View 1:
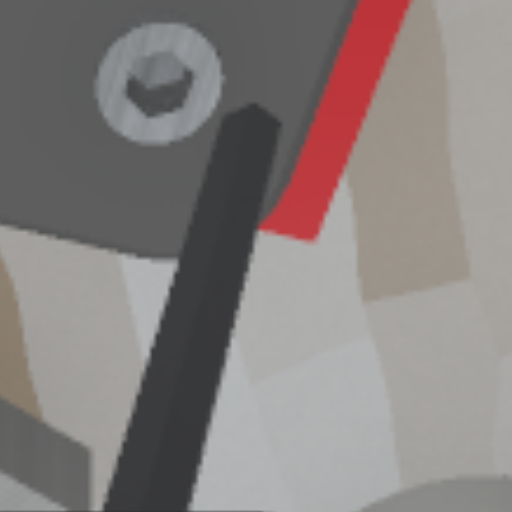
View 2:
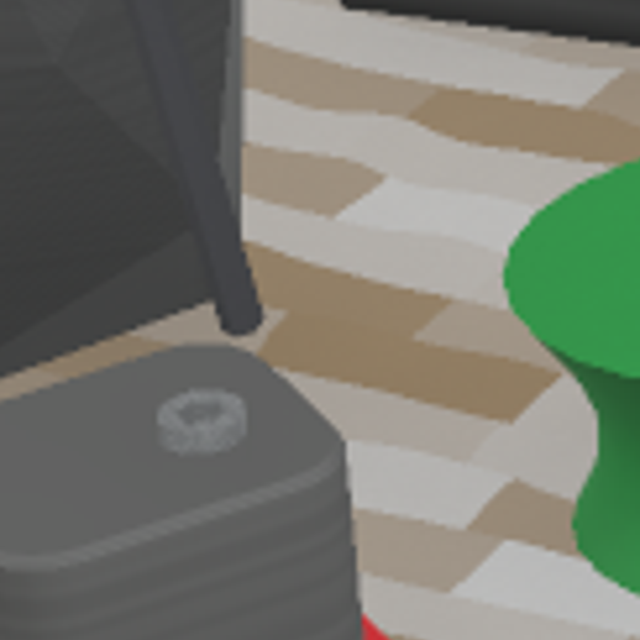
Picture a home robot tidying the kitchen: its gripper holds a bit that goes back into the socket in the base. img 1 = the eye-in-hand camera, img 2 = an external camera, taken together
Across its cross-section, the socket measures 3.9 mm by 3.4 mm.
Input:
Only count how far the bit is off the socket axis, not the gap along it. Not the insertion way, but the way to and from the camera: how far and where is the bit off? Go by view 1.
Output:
1.2 mm too far from the camera

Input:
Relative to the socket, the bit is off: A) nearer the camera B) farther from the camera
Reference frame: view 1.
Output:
B

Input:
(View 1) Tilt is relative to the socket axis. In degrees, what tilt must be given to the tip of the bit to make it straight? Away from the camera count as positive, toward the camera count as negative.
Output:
-5°

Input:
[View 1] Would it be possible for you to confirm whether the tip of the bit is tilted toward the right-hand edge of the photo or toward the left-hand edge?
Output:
It is tilted toward the right-hand edge.

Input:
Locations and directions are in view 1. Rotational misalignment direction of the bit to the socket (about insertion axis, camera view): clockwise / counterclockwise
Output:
counterclockwise

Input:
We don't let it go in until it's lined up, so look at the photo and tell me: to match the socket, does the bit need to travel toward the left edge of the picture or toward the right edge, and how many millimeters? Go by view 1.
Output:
Toward the left edge, 4.3 mm

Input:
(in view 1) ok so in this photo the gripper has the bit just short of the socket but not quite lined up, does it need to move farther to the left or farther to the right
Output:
farther to the left

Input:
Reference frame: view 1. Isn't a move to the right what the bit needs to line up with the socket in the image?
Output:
No
